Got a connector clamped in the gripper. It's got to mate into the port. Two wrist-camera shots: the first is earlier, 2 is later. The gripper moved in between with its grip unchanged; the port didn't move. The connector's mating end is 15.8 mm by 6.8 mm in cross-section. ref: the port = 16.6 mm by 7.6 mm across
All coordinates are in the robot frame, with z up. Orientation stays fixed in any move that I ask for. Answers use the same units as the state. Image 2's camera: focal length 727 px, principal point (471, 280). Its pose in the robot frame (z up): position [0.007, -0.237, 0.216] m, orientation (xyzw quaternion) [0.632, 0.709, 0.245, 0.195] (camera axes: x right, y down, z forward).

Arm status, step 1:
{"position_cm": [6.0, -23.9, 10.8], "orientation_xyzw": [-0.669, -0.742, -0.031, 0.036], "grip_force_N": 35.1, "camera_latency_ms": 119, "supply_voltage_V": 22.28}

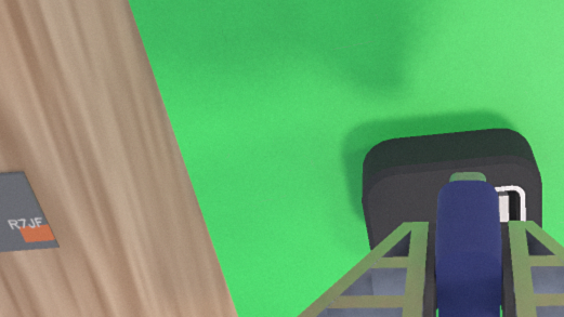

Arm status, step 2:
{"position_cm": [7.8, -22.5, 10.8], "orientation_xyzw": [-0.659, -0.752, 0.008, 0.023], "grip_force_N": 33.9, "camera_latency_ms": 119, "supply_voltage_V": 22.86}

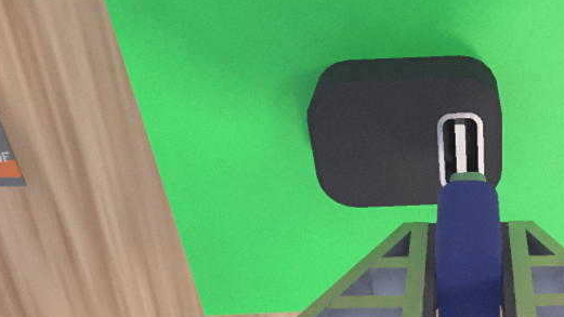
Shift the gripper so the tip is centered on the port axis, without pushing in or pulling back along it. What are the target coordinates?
[7.8, -22.6, 10.8]

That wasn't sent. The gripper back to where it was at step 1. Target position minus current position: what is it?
[-1.8, -1.4, 0.0]
